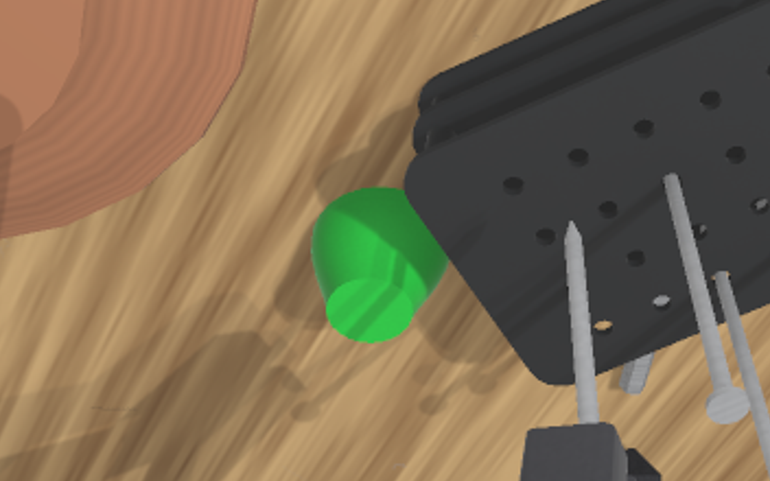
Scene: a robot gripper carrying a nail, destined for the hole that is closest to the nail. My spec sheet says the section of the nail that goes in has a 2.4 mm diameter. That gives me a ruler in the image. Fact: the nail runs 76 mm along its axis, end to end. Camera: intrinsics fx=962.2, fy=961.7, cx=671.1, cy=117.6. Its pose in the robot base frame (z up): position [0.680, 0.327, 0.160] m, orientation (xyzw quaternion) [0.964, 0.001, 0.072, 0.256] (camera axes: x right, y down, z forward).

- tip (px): (571, 221)
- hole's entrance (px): (578, 157)
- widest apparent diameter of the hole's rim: 22 px
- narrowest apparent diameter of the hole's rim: 19 px
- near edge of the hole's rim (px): (577, 148)
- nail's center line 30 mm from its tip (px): (587, 402)
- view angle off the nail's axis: 47°
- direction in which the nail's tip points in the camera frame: [-0.14, -0.65, 0.75]
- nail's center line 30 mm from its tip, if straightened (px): (584, 370)
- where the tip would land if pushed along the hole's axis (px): (566, 155)
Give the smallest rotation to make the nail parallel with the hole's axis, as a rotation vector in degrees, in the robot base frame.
[-11, -1, 0]
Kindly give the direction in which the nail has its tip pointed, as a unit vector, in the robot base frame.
[-0.01, 0.19, -0.98]
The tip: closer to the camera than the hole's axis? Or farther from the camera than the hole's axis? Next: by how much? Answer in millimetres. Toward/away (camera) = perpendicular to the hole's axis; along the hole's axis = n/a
closer, 0.6 mm
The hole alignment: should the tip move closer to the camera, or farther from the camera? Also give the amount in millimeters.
farther, 0.6 mm
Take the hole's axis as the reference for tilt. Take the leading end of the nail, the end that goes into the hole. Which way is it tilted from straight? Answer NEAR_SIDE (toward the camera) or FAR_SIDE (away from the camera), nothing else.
NEAR_SIDE
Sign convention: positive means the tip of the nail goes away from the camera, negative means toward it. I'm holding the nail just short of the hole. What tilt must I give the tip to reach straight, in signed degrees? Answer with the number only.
11
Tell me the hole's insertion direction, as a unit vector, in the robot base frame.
[0.00, 0.00, -1.00]
